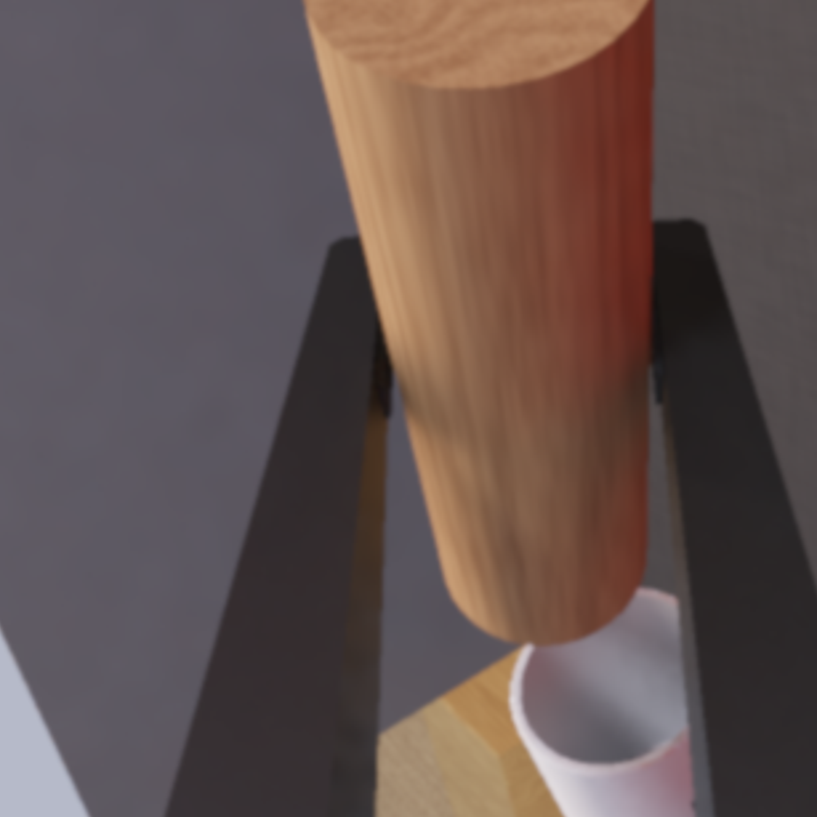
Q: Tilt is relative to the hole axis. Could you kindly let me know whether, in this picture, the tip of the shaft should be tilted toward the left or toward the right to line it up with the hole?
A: The tip should be tilted toward the right.
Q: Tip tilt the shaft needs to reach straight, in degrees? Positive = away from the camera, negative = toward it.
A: -15°
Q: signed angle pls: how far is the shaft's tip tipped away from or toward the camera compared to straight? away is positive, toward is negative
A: +15°
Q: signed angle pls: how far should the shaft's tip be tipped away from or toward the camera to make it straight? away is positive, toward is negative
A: -15°
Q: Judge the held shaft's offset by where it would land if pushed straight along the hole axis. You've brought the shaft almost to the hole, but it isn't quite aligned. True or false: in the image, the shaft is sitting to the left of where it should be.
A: True
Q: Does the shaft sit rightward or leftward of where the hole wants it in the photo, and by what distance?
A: Leftward, 1.6 mm
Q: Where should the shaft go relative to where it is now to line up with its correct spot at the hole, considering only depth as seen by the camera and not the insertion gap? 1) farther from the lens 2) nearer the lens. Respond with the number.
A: 2
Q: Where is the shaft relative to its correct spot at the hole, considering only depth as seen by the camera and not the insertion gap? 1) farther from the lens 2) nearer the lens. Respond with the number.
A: 1
